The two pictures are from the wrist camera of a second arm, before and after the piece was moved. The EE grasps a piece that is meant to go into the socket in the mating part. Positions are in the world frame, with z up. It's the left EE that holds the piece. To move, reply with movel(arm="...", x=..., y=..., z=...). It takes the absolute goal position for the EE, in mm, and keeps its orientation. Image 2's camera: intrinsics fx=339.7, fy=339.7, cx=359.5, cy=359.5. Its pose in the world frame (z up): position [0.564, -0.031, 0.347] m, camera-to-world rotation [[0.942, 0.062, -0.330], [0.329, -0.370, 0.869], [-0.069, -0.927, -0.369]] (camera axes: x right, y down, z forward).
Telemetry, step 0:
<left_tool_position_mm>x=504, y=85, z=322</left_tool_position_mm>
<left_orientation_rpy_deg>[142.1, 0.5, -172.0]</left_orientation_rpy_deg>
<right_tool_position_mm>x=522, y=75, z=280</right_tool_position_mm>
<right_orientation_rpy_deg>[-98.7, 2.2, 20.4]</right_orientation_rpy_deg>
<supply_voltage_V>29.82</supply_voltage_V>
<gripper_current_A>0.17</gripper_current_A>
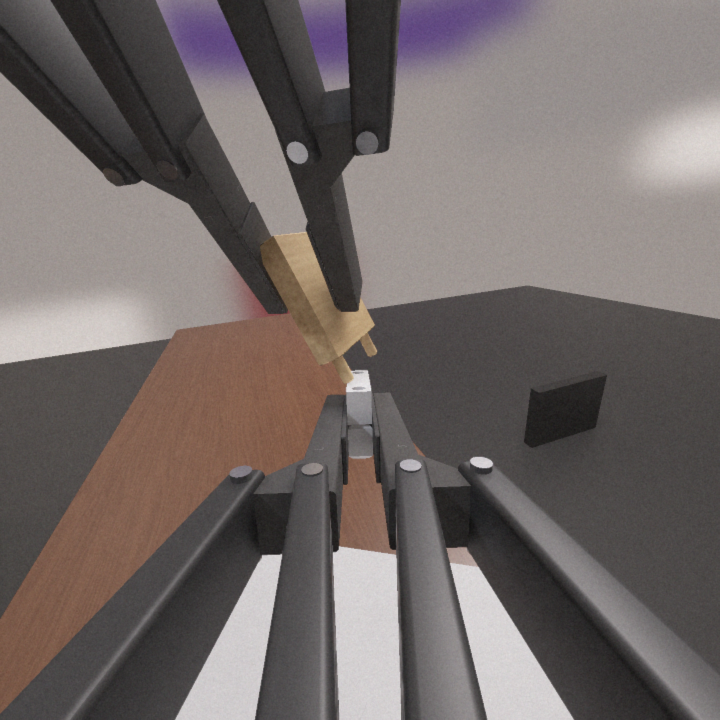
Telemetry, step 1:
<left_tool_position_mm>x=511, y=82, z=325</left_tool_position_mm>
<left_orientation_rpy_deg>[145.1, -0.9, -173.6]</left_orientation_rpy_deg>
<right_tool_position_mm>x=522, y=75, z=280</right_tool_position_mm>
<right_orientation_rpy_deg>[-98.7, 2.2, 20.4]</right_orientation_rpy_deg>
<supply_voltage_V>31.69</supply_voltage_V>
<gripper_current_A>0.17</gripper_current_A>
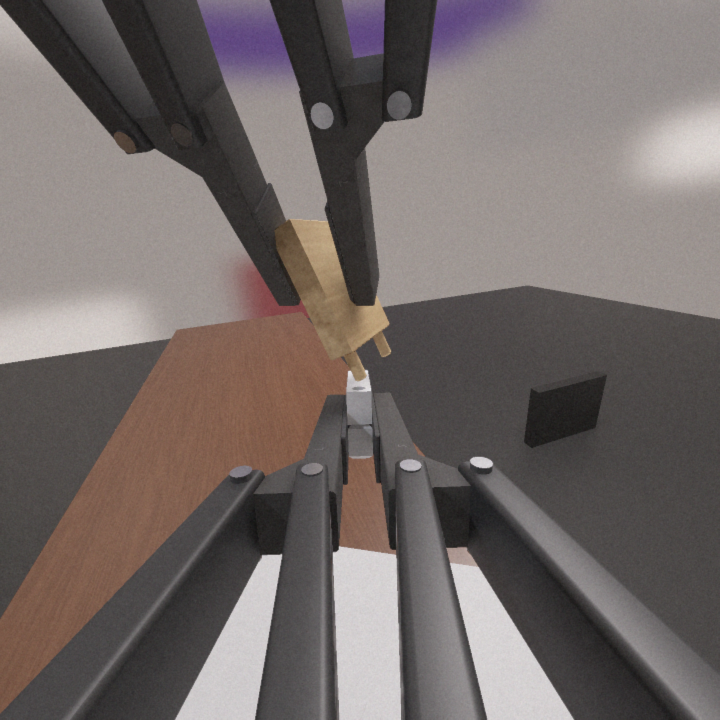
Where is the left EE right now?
x=511, y=82, z=325
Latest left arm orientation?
[145.1, -0.9, -173.6]
